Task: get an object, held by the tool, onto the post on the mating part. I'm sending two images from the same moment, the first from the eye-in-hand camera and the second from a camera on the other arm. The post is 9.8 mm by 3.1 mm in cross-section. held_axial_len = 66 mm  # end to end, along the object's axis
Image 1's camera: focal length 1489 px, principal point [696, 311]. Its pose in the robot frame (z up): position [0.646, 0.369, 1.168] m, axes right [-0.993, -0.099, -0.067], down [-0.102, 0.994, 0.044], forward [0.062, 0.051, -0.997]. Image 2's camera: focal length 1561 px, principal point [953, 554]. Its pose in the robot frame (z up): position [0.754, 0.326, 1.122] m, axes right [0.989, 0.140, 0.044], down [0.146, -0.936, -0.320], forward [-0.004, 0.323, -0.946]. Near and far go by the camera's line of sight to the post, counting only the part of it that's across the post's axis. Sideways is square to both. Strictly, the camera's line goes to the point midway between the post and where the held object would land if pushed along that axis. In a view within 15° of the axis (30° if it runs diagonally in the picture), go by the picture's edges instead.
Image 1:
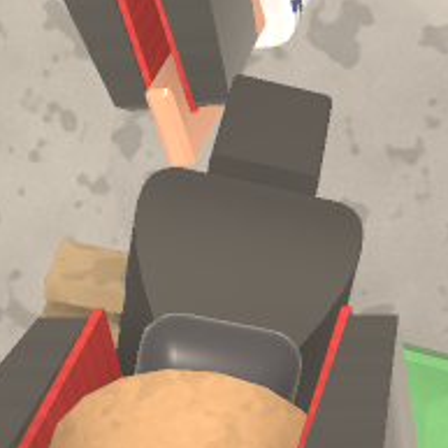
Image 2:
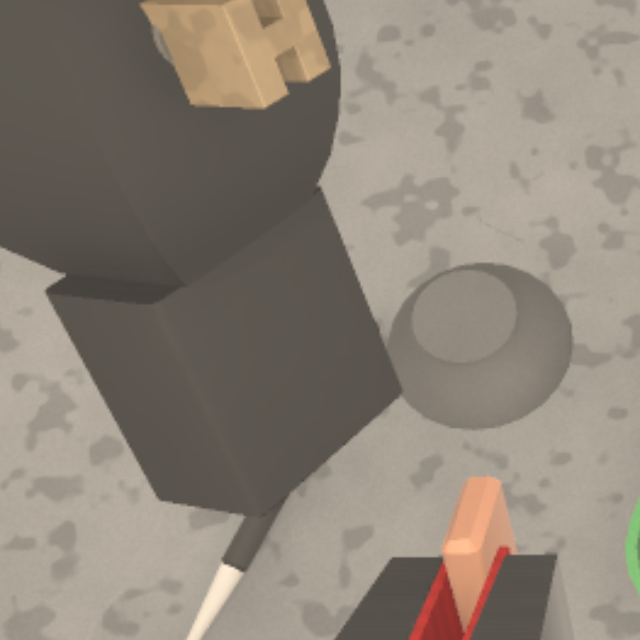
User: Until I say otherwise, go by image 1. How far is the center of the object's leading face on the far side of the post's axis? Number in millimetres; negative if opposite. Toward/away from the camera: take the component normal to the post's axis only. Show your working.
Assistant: Image 1: leading end at [270, 152], post at [168, 131]
Image 2: leading end at [285, 445], post at [469, 507]
Let g be the gap along the axis, d the offset away from image 1's camera, and s the offset to the right in image 1
s ≈ 10.3 mm
In image 1 it looks -3.2 mm out along the axis: 0.55 g + 0.83 d - 0.04 s = -3.2
In image 2 it looks 7.6 mm out along the axis: 0.83 g + 0.31 d + 0.47 s = 7.6
Solving: g = 6.1 mm, d = -7.4 mm
Answer: -7.4
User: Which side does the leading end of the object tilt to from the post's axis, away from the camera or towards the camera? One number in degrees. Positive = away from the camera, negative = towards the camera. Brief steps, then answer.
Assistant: If it were straight, the object would be seen about 33° from end-on
It's seen about 30° from end-on
Its tail end leans 33 - 30 = 3° towards the camera, so its leading end points away from the camera
Answer: +3
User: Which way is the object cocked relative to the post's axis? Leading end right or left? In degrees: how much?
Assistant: left, 5°
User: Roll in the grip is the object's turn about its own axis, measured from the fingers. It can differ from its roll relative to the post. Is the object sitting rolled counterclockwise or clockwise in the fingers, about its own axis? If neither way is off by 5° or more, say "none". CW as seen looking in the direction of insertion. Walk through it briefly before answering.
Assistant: Across its leading end, its midline runs from [221, 141] to [318, 163]
Square in the fingers, that would run from [221, 155] to [318, 149]
So it's rolled about 19° clockwise
Answer: clockwise
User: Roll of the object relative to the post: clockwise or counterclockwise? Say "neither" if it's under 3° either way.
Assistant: clockwise
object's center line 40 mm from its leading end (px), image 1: [219, 378]
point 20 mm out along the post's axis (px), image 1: [114, 228]
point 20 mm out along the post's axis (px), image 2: [410, 277]
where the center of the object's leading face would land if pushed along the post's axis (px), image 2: [307, 509]
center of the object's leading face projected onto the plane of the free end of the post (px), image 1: [282, 125]
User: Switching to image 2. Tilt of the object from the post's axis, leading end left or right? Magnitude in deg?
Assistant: right, 6°
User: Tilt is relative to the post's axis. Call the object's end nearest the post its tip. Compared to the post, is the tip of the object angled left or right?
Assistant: Right.
